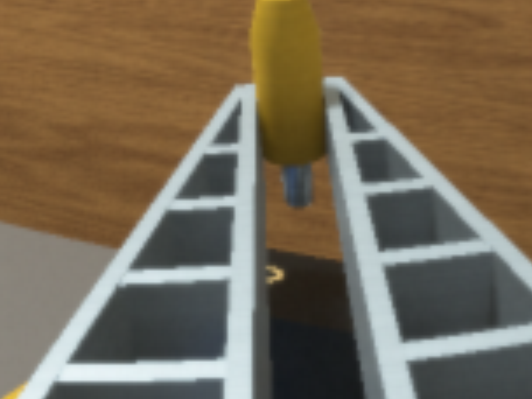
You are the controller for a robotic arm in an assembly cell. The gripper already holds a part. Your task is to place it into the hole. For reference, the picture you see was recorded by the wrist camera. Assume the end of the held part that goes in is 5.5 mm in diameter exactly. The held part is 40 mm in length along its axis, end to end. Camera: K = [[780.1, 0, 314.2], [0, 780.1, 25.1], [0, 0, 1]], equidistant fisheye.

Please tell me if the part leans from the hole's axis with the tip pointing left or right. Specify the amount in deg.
Right, 9 degrees

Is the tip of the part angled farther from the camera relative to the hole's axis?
Yes

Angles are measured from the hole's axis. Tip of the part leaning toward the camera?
No

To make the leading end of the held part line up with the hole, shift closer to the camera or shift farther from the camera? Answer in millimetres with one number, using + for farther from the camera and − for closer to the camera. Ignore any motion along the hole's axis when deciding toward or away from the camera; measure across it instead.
1

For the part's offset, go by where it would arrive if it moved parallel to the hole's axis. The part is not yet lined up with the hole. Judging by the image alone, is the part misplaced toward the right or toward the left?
Toward the right

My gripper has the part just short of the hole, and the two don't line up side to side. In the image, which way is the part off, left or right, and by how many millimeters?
Right, 6 mm

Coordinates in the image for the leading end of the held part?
(299, 202)

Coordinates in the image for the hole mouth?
(261, 273)

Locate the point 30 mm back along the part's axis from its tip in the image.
(286, 50)

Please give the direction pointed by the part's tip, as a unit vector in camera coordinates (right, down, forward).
[0.07, 0.94, 0.33]

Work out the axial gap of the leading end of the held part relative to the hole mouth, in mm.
15 mm

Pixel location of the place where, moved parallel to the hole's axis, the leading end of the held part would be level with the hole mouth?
(292, 278)

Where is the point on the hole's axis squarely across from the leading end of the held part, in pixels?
(267, 198)

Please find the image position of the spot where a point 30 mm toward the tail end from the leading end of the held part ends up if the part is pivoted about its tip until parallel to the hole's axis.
(314, 39)
